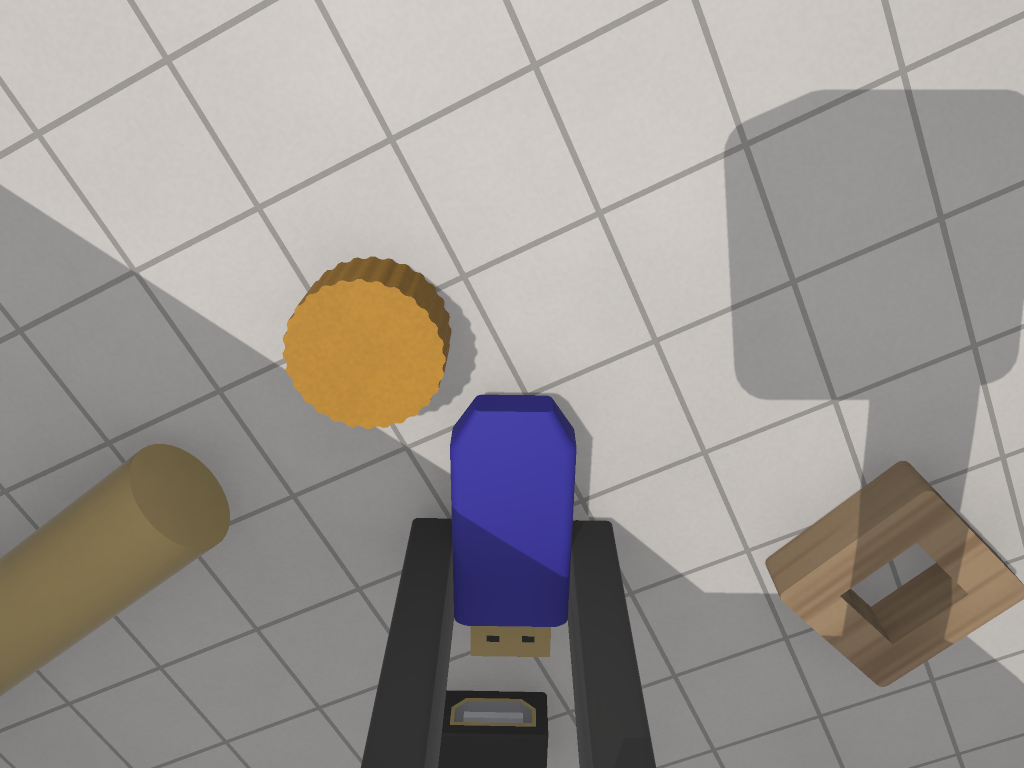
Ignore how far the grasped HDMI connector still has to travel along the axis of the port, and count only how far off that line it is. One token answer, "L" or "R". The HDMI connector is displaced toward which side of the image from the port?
R
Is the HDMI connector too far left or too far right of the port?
right
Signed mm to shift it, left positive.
2.9 mm
